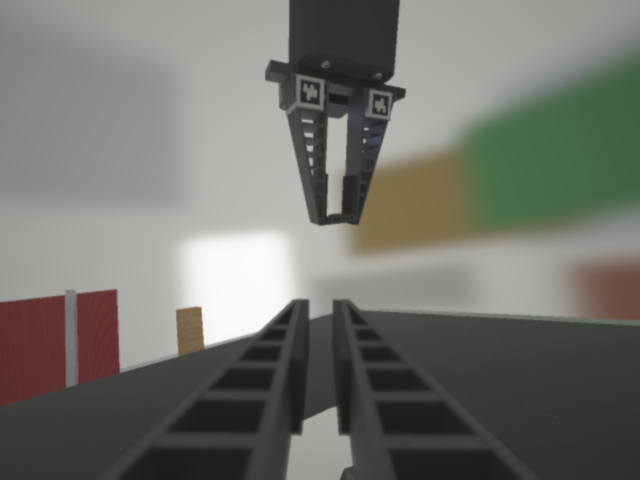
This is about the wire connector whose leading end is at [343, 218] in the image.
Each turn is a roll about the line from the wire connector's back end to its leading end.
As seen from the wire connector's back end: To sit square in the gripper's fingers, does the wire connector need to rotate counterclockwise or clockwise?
counterclockwise

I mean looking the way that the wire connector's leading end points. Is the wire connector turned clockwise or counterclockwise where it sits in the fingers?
clockwise
